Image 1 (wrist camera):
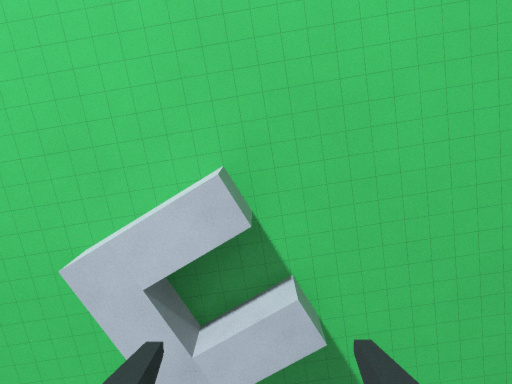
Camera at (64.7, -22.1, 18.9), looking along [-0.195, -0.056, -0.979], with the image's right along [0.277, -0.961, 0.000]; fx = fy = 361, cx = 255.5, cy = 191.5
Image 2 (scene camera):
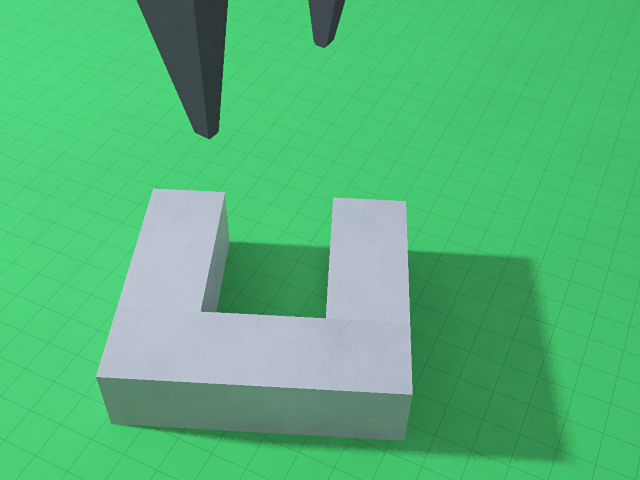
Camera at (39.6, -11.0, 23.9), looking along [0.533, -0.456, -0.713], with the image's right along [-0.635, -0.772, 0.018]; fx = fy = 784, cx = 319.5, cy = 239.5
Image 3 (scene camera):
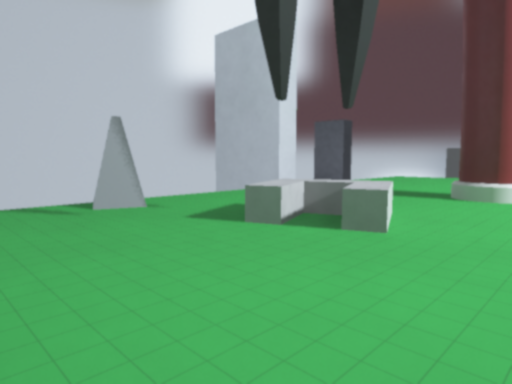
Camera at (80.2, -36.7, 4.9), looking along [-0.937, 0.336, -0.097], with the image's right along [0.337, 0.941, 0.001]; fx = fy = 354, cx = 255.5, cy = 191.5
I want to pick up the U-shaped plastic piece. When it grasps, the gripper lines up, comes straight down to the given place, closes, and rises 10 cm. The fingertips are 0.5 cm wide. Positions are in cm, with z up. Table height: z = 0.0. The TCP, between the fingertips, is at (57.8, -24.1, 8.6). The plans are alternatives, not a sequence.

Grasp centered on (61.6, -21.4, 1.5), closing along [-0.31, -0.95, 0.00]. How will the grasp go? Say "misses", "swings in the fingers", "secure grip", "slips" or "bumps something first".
slips

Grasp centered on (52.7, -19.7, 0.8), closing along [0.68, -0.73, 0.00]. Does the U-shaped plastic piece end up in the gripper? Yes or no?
Yes

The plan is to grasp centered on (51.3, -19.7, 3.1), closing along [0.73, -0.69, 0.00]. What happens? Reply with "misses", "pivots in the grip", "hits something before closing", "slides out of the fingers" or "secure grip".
misses

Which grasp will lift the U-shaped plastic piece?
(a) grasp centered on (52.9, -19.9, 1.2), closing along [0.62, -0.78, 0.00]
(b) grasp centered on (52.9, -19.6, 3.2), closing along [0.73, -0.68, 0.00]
(a)

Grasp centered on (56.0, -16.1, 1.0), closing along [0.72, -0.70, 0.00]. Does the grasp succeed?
No

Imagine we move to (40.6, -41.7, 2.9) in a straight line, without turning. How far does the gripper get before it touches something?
About 21.5 cm
